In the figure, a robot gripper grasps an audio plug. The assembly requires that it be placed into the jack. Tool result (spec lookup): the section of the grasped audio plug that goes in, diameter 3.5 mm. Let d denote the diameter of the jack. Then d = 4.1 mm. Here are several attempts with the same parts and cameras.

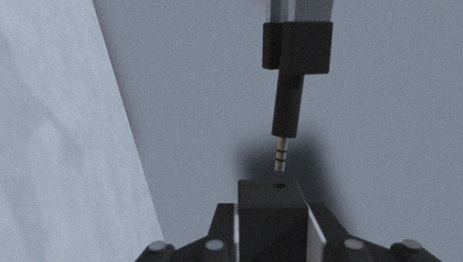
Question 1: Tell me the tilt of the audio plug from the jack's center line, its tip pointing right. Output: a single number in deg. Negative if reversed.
-5
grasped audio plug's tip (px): (279, 171)

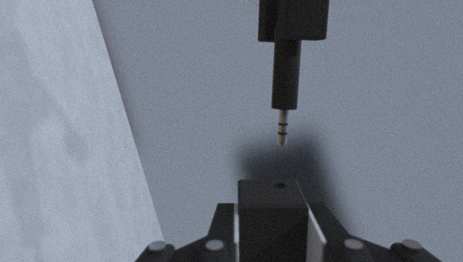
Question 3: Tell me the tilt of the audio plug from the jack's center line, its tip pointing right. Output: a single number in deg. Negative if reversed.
-2
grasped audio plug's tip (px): (281, 145)

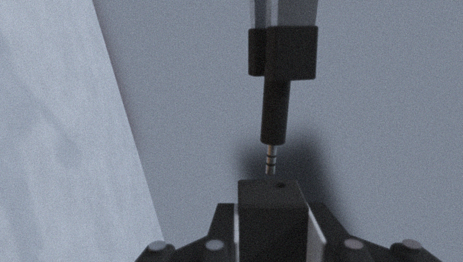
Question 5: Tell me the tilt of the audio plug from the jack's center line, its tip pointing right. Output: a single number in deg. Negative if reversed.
-3
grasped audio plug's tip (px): (270, 174)

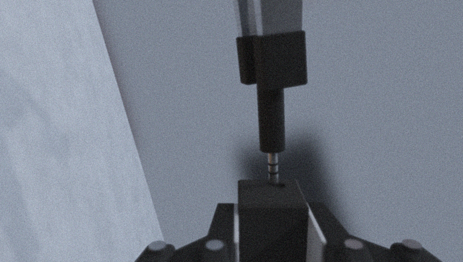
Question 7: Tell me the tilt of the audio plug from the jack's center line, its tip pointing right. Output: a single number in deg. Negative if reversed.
3
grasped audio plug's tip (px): (273, 182)

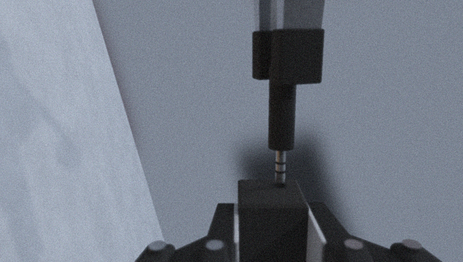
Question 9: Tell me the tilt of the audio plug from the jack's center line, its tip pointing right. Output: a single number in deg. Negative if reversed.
0
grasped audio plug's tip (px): (280, 182)

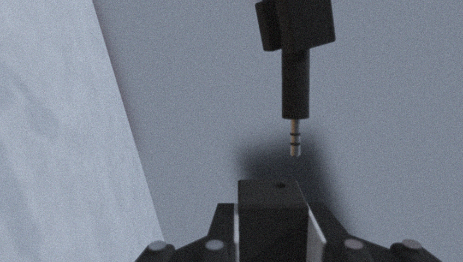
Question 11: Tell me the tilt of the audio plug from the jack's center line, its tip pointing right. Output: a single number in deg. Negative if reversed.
2
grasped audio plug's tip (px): (295, 155)

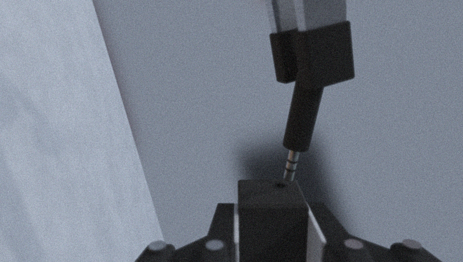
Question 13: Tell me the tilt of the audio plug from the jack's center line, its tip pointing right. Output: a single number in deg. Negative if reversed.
-9
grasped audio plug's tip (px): (288, 179)

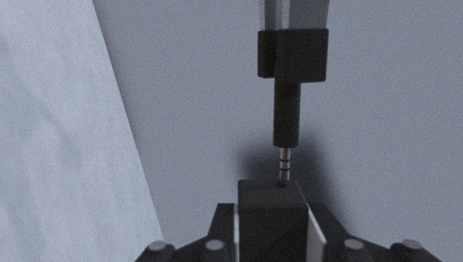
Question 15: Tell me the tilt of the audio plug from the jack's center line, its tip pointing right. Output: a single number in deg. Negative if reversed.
0
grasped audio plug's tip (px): (284, 180)
